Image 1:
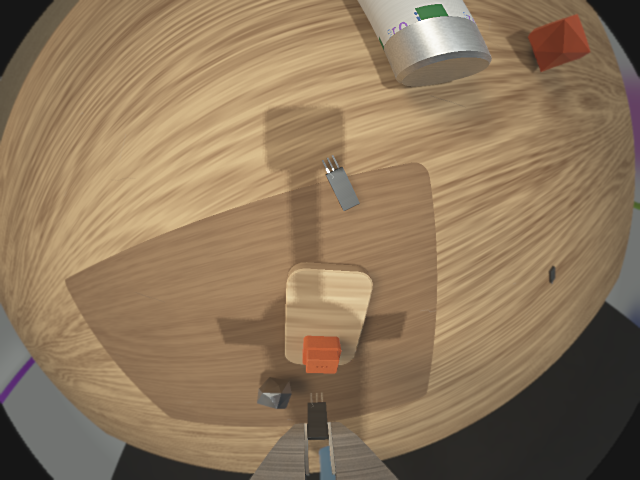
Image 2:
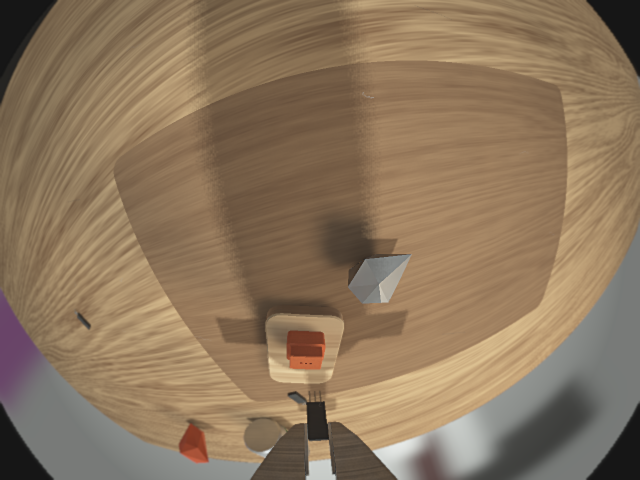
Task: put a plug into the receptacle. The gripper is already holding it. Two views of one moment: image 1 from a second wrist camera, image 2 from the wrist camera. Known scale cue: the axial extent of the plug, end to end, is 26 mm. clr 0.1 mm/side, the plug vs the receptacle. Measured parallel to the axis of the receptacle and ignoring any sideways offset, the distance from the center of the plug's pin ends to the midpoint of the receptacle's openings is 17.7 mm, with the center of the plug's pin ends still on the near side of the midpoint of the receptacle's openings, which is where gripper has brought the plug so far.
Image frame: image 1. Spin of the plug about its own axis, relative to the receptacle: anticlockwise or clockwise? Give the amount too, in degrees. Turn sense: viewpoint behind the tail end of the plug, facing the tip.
Hard to tell from this view: probably between 19° clockwise and 18° anticlockwise. A closer look or another angle would help.

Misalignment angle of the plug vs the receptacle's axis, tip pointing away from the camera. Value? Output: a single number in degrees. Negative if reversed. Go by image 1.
3

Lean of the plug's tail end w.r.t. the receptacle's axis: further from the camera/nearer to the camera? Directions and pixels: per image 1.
Nearer

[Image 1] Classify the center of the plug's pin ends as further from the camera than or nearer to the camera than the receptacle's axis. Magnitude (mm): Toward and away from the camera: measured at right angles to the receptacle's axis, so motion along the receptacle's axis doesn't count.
Nearer, 0.5 mm
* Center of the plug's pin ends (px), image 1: [316, 393]
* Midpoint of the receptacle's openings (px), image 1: [322, 367]
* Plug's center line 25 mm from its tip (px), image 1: [318, 436]
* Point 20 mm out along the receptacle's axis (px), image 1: [324, 397]
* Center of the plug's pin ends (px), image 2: [314, 391]
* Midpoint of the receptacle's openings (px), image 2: [305, 363]
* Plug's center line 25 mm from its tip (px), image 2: [318, 437]
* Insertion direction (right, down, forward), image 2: [-0.06, -0.38, 0.92]
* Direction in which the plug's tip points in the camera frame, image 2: [-0.08, -0.43, 0.90]
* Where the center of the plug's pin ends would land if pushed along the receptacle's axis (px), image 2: [313, 363]
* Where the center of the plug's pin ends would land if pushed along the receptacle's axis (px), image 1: [315, 367]
